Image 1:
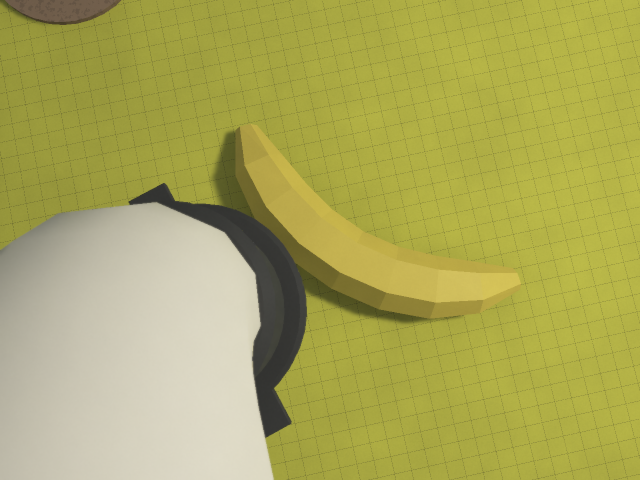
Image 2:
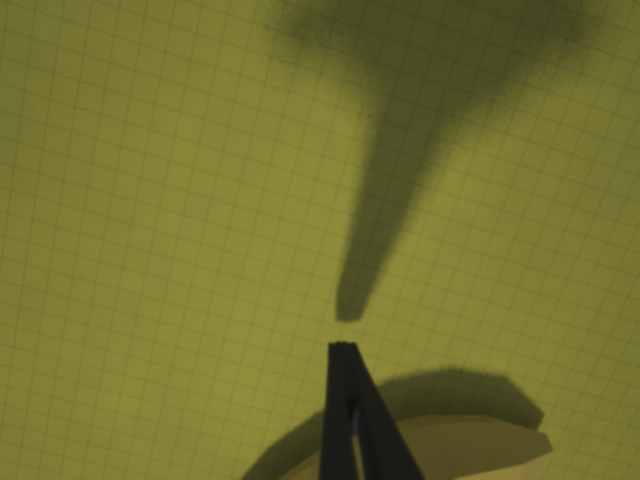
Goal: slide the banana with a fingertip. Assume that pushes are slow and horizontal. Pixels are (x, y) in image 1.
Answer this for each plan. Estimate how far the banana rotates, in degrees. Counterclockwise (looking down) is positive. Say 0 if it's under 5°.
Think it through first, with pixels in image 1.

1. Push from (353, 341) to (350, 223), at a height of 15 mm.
Center of mass: (355, 245)
Looking along the push, its line passes 2 mm left of the center of mass.
That leaves almost no lever to turn it.
Answer: 0
